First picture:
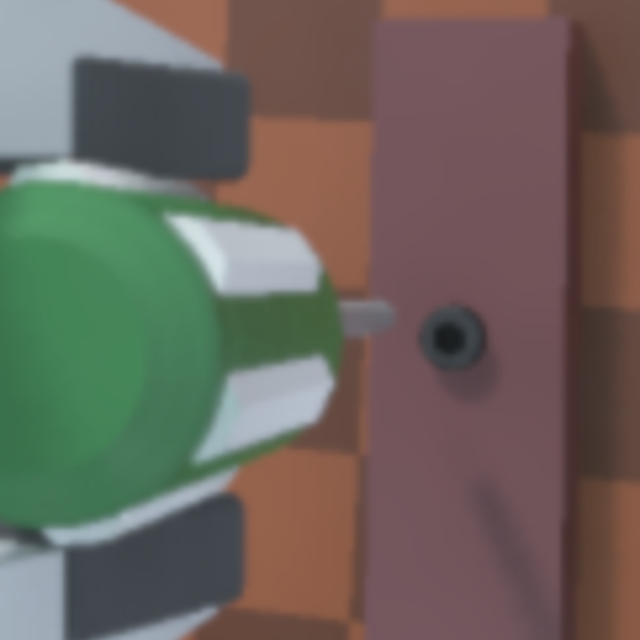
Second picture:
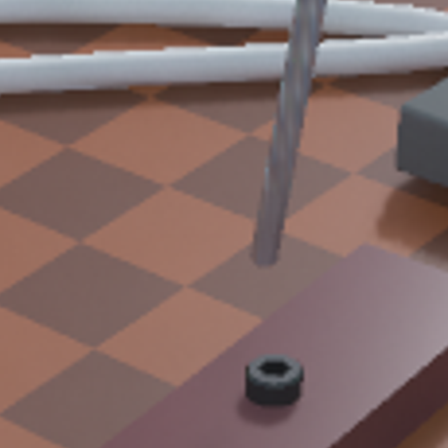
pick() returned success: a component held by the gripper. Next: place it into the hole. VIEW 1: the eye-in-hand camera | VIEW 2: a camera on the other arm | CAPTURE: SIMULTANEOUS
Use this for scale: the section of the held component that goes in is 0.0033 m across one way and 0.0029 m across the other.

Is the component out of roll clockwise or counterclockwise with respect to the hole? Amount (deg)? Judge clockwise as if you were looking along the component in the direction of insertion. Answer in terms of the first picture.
Unclear from this view: probably between 5° clockwise and 36° counterclockwise. I'd look again from closer, or from another side.

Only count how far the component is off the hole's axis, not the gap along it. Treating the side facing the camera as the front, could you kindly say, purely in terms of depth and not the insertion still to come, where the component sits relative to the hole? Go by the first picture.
Behind it

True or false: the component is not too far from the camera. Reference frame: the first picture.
False

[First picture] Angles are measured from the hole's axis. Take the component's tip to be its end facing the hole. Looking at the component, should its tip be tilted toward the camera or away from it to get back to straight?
toward

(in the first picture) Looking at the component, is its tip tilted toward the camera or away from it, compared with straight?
away
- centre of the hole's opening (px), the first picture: (448, 338)
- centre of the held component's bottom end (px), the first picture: (381, 316)
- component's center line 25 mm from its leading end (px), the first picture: (337, 320)
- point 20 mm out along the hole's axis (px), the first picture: (395, 351)
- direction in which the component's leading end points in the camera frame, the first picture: [0.18, 0.05, 0.98]
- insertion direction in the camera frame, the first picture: [0.31, 0.02, 0.95]
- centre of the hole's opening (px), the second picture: (274, 368)
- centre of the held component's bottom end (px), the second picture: (263, 260)
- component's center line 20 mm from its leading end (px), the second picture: (291, 108)
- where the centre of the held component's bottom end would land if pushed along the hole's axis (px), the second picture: (260, 346)
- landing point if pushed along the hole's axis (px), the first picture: (412, 310)
